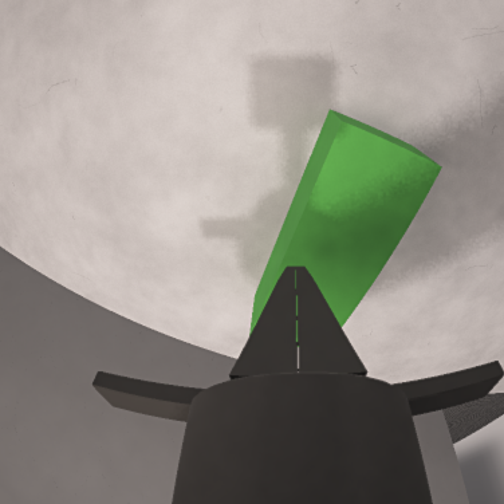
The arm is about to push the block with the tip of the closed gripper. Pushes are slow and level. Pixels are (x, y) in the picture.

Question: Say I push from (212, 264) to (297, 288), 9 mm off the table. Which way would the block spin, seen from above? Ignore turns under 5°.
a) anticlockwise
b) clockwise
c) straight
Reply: a
